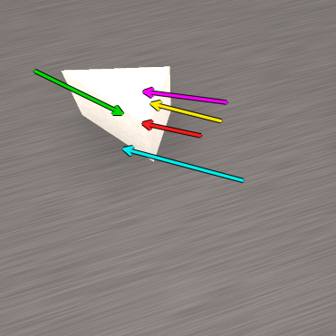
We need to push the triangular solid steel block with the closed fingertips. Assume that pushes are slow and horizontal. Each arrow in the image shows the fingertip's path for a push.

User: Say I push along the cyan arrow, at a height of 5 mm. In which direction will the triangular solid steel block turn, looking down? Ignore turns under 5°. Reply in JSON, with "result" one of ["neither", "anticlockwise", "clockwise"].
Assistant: {"result": "clockwise"}

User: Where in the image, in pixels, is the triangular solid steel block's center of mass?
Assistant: [131, 109]

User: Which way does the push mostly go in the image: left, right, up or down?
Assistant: left
